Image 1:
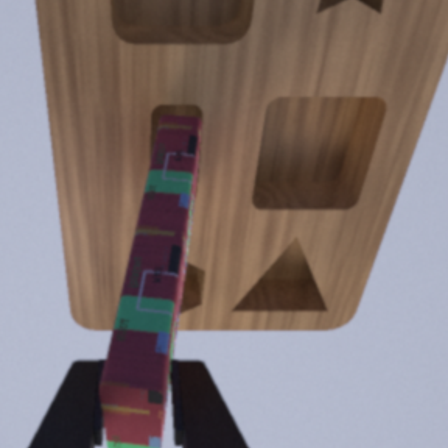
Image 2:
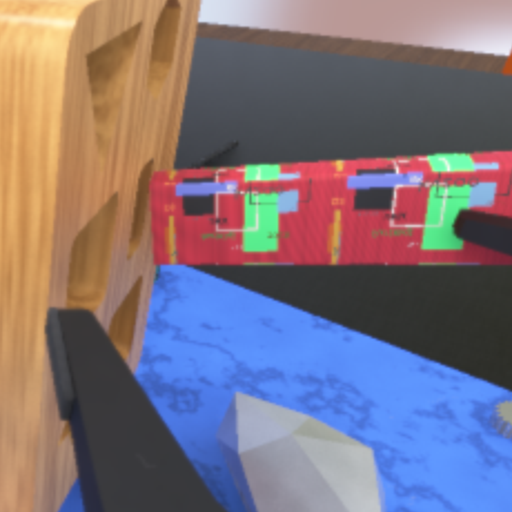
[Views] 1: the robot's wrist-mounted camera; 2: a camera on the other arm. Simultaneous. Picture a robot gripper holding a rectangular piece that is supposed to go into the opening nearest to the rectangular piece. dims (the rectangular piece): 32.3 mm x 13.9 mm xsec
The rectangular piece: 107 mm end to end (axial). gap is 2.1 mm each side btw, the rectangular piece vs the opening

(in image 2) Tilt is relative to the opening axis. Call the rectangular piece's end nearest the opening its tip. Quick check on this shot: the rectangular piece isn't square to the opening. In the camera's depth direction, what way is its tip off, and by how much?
Toward the camera, 3°

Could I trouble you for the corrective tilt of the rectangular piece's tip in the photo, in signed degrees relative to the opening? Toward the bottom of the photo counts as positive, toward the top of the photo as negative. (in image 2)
-13°

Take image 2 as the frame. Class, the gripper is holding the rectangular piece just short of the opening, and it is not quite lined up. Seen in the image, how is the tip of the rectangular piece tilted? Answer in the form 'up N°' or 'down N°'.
down 13°

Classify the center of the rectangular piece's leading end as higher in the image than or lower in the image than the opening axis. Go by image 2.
lower

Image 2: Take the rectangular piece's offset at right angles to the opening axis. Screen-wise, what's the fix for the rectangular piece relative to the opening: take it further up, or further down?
Take it further up on the screen.

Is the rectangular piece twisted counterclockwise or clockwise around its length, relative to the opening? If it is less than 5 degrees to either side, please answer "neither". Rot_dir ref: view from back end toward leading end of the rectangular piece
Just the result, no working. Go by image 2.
neither
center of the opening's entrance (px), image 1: [175, 157]
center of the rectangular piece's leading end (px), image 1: [178, 159]
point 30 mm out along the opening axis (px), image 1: [179, 196]
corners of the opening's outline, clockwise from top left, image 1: [150, 104], [204, 104], [196, 204], [149, 204]
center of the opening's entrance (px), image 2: [140, 210]
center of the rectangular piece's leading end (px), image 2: [154, 218]
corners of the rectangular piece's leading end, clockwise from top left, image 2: [154, 169], [158, 250], [153, 266], [149, 183]
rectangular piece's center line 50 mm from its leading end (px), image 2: [310, 214]
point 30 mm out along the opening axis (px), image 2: [225, 227]
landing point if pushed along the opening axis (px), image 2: [138, 215]
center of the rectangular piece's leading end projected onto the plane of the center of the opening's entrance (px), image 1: [177, 152]

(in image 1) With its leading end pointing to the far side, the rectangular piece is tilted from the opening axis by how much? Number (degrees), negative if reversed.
-9

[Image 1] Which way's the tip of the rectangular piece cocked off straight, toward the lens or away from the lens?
Toward
